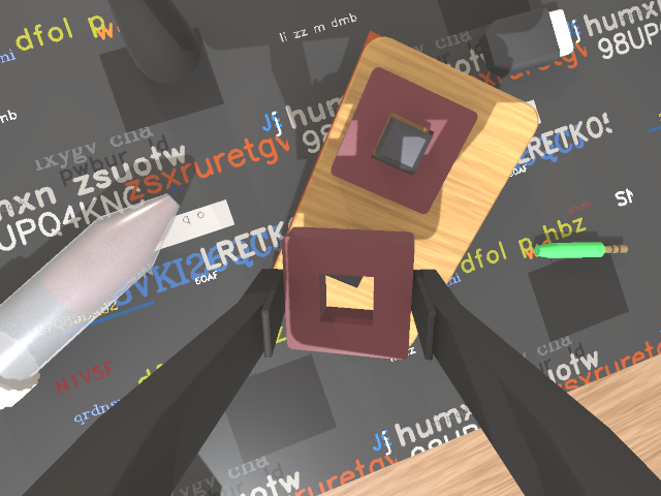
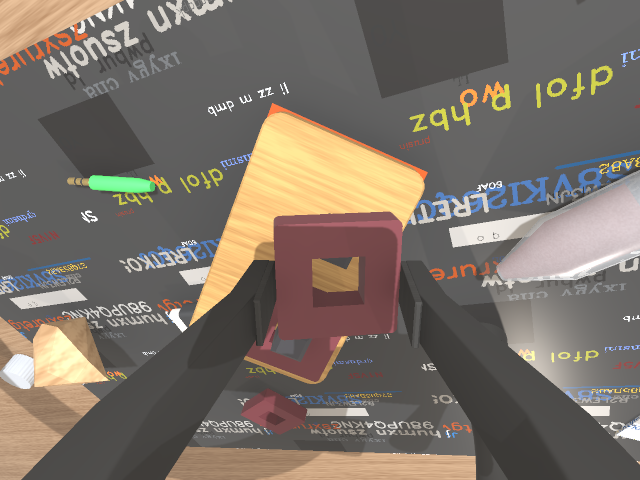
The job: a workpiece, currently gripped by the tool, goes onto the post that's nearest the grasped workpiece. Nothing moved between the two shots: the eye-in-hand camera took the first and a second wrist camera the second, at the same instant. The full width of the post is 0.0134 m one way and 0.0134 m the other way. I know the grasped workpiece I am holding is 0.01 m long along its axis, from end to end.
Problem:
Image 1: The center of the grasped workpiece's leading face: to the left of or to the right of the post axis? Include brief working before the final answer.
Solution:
Leading end at x=350, y=285, post at x=348, y=267
Gap along the axis ≈ 16.4 mm
Pushed straight on, it lands at x=350, y=266
Its miss has a component of 2.7 px to the right
Scale that way ≈ 2.82 px/mm
Offset = 2.7 / 2.82 = 1.0 mm
Final answer: right
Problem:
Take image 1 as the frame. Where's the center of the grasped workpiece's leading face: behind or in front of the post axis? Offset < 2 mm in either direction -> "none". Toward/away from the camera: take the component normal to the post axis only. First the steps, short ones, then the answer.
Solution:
Image 1: leading end at x=350, y=285, post at x=348, y=267
Image 2: leading end at x=334, y=269, post at x=337, y=249
Let g be the gap along the axis, d the offset away from image 1's camera, and s the offset to the right in image 1
s ≈ 1.0 mm
In image 1 it looks 5.7 mm out along the axis: 0.38 g + 0.92 d - 0.01 s = 5.7
In image 2 it looks 6.6 mm out along the axis: 0.36 g - 0.93 d + 0.01 s = 6.6
Solving: g = 16.6 mm, d = -0.7 mm
Final answer: none
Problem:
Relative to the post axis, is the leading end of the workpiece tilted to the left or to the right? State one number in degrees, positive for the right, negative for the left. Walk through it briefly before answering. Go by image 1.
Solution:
Leading end at x=350, y=285
10 mm back along its center line: x=346, y=300
If it were straight, that would be at x=351, y=300
The difference has a component of 4.9 px to the left
At about 3.37 px/mm, that's 4.9 / 3.37 = 1.5 mm
Its back end leans asin(1.5 / 10) = 9° that way, so its leading end points to the right
Final answer: 9
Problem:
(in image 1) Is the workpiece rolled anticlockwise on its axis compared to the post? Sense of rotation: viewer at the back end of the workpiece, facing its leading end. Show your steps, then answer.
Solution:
Across its leading end, its midline runs from x=293, y=281 to x=411, y=290
Matched to the post, that would run from x=296, y=260 to x=405, y=311
So it's rolled about 24° anticlockwise
Final answer: yes
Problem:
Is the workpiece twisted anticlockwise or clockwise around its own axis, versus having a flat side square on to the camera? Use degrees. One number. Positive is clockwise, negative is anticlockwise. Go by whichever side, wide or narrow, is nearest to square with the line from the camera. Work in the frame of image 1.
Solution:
-16
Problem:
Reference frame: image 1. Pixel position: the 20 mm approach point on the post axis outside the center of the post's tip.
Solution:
x=347, y=292
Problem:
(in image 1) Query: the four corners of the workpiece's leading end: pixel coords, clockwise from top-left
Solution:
x=290, y=226, x=415, y=231, x=408, y=342, x=295, y=332
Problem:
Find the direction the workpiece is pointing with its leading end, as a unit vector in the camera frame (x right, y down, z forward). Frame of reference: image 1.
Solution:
[0.18, -0.35, 0.92]
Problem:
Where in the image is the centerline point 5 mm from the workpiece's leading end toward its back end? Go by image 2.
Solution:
x=336, y=275
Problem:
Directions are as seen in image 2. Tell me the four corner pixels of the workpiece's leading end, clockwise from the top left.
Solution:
x=273, y=215, x=393, y=211, x=388, y=317, x=278, y=324
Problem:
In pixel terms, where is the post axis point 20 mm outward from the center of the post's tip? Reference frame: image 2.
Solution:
x=337, y=272
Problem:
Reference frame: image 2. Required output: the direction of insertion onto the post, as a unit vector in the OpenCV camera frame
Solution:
[0.04, -0.34, 0.94]
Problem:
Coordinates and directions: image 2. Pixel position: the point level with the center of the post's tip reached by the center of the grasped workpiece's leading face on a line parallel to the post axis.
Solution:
x=334, y=251
